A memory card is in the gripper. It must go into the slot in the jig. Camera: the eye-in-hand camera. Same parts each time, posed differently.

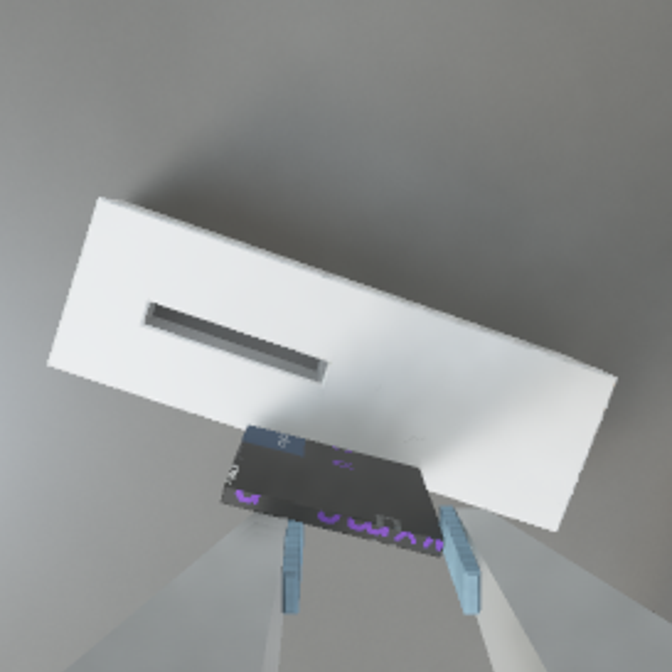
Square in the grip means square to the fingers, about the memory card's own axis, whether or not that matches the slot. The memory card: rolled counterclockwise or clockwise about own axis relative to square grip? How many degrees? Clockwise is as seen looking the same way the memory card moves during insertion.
Clockwise, 15°
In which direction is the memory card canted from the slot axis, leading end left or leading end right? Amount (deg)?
Right, 4°
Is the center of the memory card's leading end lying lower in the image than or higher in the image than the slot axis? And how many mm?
Lower, 15 mm
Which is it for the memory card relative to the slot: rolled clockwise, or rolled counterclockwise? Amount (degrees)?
Counterclockwise, 5°
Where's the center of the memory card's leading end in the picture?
(331, 453)
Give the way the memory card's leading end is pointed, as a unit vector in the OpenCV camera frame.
[0.01, -0.19, 0.98]

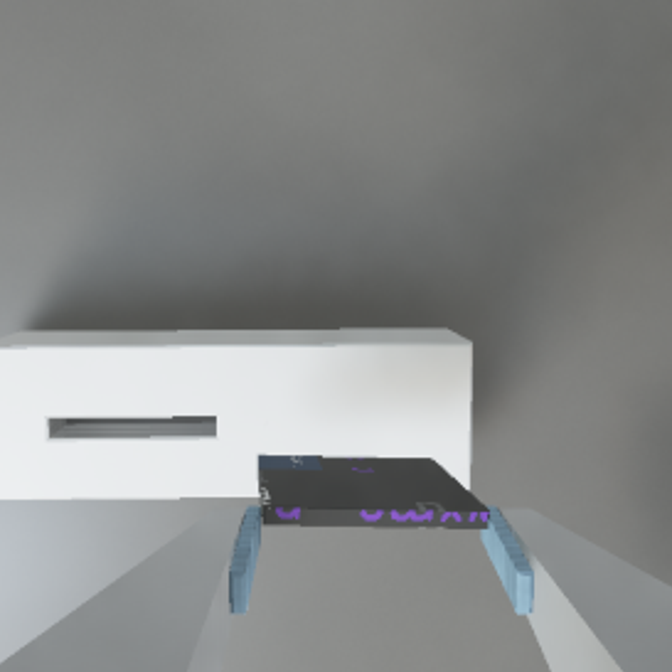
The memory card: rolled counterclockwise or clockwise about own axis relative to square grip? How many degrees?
Clockwise, 2°
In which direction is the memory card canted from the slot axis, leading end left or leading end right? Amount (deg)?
Left, 3°
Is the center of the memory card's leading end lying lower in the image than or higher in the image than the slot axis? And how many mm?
Lower, 2 mm
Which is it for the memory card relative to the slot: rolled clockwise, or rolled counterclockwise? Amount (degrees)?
Clockwise, 2°
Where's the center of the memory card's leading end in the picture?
(345, 463)
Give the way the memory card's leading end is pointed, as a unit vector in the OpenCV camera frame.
[-0.08, -0.13, 0.99]

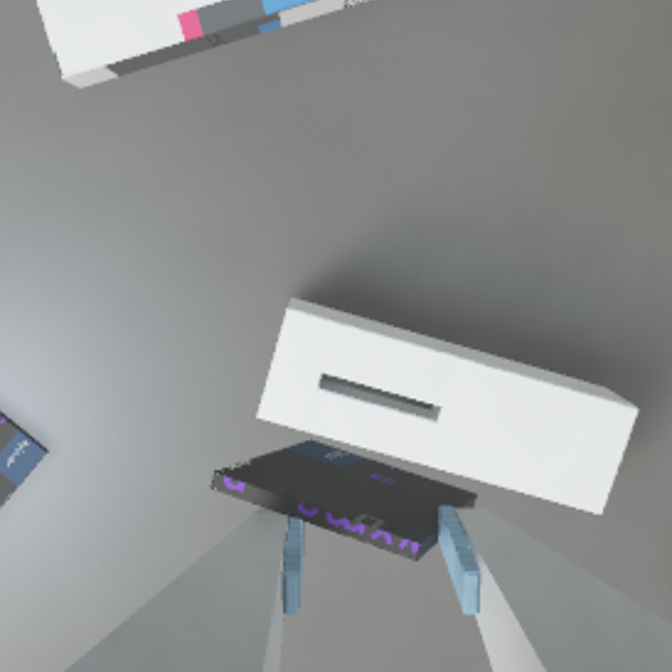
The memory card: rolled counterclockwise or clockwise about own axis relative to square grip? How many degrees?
Clockwise, 16°
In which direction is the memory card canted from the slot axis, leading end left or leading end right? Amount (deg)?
Right, 18°
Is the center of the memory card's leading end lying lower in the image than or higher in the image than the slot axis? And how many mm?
Higher, 2 mm
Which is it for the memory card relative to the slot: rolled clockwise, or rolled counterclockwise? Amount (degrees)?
Counterclockwise, 2°
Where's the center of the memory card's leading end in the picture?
(390, 473)
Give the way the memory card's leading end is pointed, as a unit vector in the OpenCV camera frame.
[0.33, -0.08, 0.94]

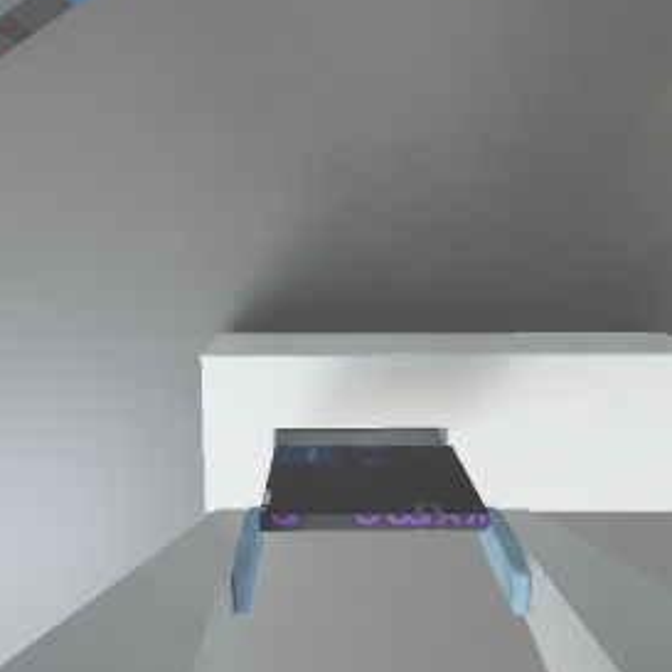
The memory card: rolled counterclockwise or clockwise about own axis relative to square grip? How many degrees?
0°
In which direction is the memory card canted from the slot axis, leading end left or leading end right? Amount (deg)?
0°
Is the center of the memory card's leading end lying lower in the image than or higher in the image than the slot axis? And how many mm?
0 mm
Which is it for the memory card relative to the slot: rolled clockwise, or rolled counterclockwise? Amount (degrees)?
0°
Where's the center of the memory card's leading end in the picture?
(363, 453)
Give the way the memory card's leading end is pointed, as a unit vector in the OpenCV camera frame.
[0.01, -0.19, 0.98]

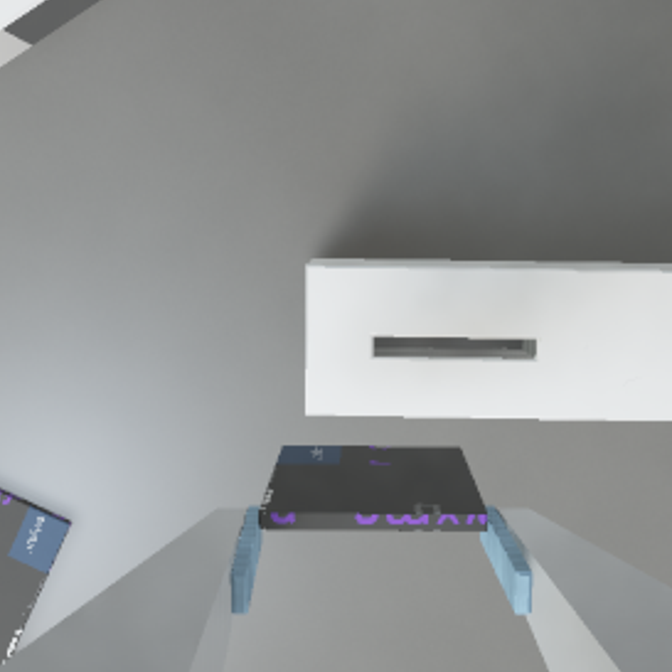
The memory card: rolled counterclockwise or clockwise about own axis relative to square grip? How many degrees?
0°
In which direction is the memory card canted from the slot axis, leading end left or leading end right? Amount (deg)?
Right, 1°
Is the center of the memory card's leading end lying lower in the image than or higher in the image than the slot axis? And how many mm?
Lower, 12 mm
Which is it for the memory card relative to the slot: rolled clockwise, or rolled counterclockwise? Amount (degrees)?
Counterclockwise, 1°
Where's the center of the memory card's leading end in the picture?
(371, 453)
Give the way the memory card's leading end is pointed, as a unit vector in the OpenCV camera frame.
[0.05, -0.19, 0.98]

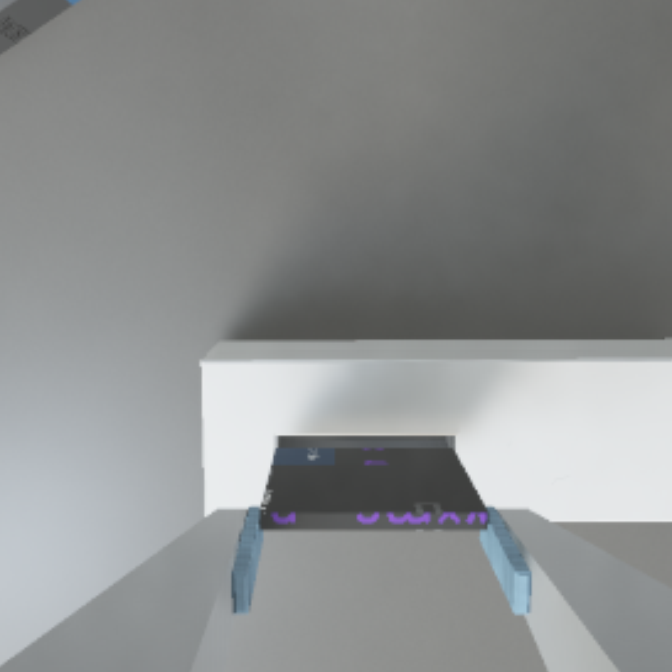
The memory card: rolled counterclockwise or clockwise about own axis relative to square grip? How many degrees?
0°
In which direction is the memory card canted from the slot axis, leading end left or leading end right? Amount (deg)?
0°
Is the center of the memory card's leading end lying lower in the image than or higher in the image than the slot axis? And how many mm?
0 mm
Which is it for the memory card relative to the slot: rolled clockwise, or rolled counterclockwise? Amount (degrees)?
0°
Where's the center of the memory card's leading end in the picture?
(364, 454)
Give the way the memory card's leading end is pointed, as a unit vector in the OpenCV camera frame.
[0.01, -0.18, 0.98]

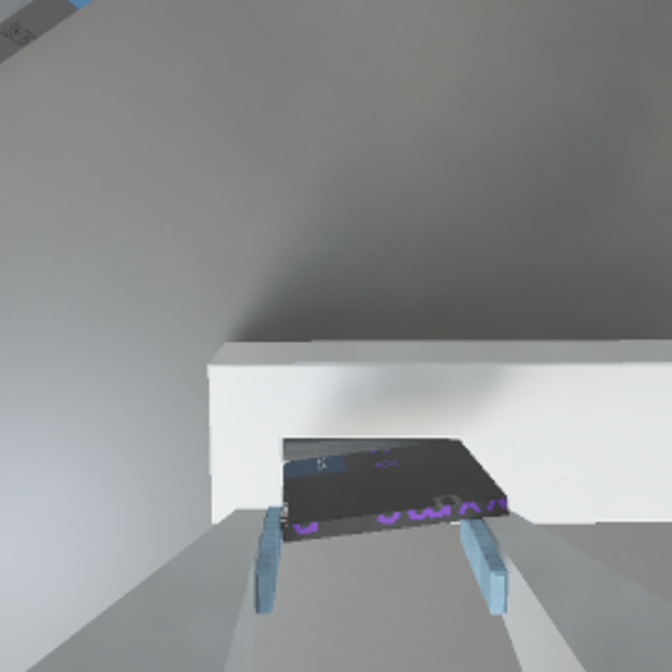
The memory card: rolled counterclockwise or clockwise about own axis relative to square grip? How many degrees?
Counterclockwise, 7°
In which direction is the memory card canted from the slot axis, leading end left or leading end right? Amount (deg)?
Left, 2°
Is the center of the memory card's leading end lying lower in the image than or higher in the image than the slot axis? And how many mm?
0 mm
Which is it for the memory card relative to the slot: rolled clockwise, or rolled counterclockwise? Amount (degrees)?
Counterclockwise, 7°
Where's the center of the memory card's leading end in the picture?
(372, 457)
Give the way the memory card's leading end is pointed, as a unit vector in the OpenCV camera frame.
[-0.02, -0.16, 0.99]

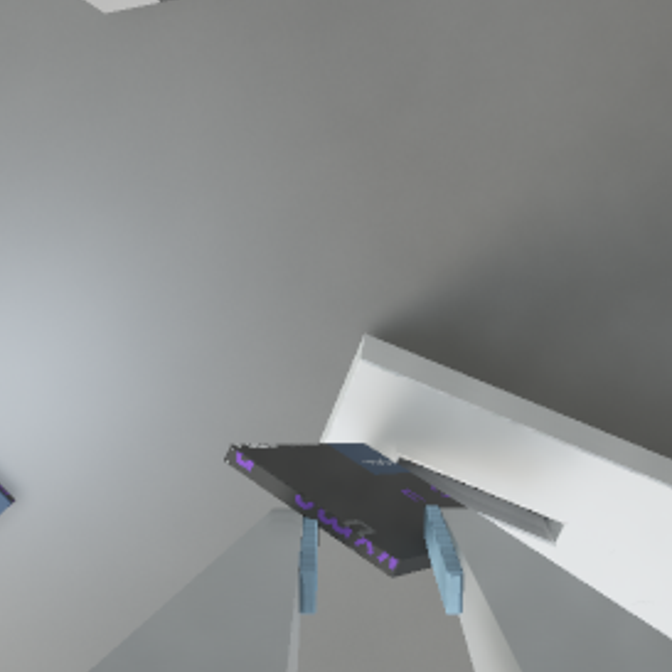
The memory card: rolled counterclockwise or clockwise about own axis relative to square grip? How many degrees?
Clockwise, 29°
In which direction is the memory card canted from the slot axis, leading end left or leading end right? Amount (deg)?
Right, 23°
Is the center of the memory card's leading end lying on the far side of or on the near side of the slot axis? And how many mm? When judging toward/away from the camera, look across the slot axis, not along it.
Near side, 4 mm
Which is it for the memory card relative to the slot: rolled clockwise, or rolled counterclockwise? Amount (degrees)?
Clockwise, 3°
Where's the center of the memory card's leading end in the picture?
(432, 494)
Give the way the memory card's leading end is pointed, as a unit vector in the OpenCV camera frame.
[0.51, 0.02, 0.86]
